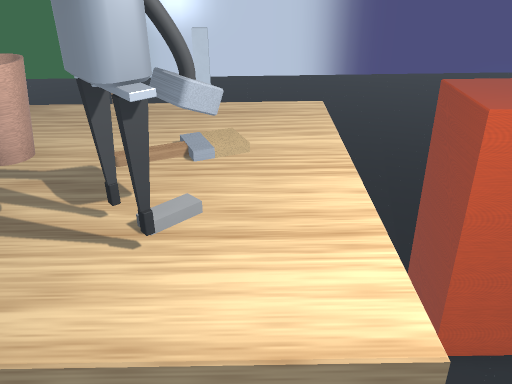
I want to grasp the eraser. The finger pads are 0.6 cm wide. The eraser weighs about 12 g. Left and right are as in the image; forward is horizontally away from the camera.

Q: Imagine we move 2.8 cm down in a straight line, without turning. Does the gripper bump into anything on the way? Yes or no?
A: Yes
